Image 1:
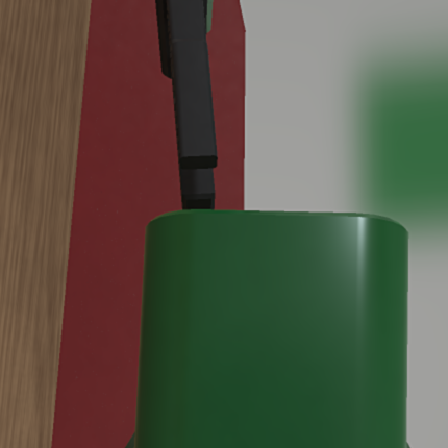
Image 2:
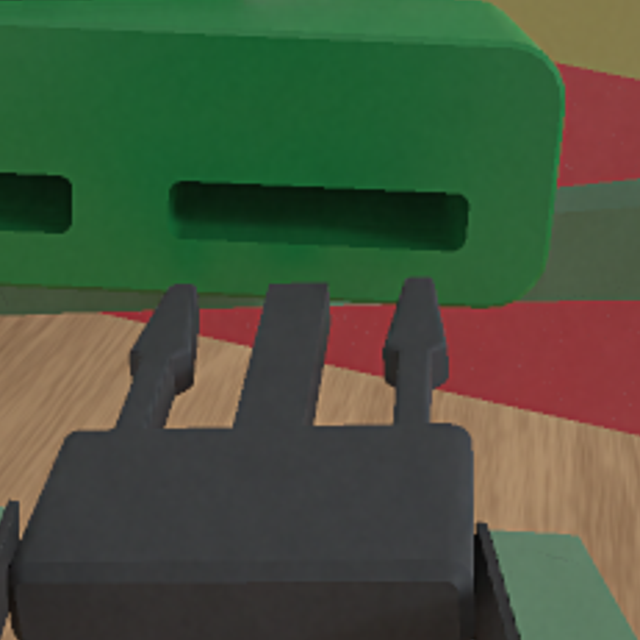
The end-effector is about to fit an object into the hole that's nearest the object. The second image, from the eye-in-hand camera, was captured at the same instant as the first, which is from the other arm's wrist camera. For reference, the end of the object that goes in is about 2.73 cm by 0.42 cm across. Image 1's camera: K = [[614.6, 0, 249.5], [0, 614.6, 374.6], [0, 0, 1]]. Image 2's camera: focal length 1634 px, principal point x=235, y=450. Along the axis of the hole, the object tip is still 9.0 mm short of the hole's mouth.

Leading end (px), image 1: x=199, y=207
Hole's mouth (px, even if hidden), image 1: x=240, y=273
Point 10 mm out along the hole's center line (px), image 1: x=243, y=196
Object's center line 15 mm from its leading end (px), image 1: x=190, y=104
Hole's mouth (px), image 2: x=317, y=216
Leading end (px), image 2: x=300, y=301
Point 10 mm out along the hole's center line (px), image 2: x=320, y=243
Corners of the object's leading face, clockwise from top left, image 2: x=167, y=284, x=433, y=276, x=435, y=318, x=172, y=325
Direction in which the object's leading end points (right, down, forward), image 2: [0.12, -0.49, 0.86]
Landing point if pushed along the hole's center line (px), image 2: x=299, y=274
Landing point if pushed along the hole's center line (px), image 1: x=196, y=275
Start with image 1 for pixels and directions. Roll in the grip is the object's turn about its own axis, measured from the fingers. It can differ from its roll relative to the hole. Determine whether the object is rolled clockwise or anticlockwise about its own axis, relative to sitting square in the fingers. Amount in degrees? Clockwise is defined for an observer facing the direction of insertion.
7° anticlockwise
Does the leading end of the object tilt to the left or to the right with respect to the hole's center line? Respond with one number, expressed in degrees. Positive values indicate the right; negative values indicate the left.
+7
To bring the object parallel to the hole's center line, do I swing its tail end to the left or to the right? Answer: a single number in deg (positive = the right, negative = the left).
+7
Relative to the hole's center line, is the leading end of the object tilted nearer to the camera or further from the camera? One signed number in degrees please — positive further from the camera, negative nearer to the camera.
-6
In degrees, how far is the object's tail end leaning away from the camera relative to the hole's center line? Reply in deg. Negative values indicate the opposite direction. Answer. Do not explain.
+6
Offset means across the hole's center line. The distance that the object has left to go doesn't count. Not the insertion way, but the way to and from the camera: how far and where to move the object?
2.0 mm closer to the camera
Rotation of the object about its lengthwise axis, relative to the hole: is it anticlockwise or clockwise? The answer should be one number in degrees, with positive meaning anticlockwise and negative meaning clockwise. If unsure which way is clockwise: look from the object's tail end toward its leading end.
+7
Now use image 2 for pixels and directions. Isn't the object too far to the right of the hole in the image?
No
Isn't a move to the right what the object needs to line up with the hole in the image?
Yes
